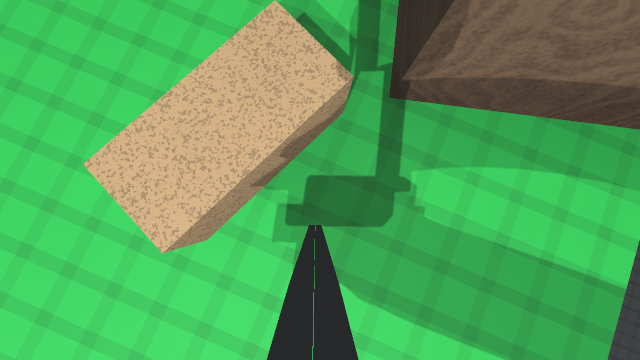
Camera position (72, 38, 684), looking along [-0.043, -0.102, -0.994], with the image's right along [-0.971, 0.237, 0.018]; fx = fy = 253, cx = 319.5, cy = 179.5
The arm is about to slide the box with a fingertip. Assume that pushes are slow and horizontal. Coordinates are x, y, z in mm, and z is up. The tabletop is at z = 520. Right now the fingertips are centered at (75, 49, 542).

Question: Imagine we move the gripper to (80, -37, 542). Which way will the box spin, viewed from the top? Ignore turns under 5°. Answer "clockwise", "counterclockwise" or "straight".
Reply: counterclockwise

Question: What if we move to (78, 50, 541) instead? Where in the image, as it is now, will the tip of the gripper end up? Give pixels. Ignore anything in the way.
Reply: (310, 231)

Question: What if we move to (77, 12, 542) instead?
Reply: (297, 165)

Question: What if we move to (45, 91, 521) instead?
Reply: (378, 279)
